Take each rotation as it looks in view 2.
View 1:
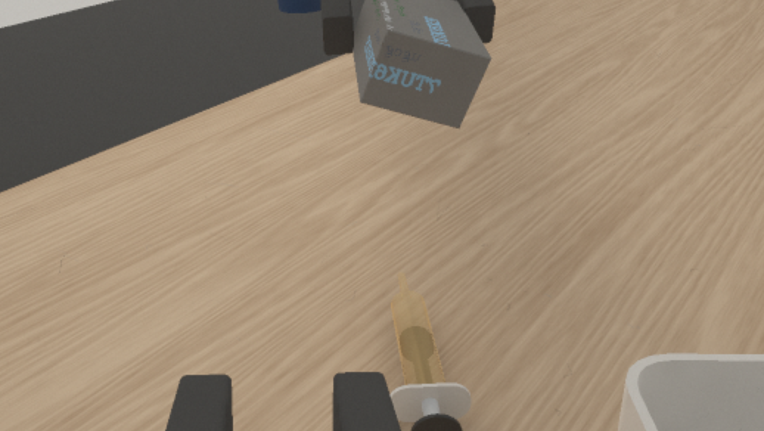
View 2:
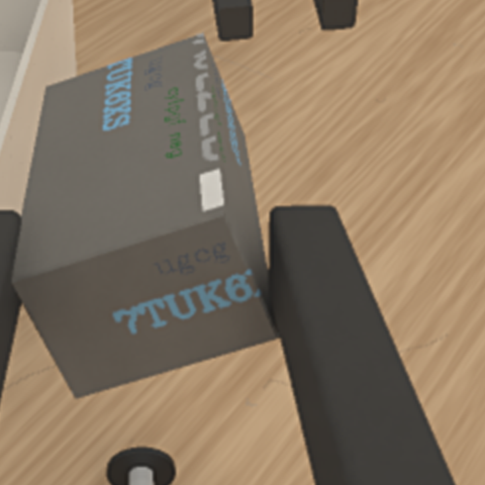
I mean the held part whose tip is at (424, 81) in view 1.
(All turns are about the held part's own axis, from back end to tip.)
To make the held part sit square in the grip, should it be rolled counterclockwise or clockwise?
clockwise
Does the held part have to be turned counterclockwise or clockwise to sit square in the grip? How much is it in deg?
21 degrees clockwise
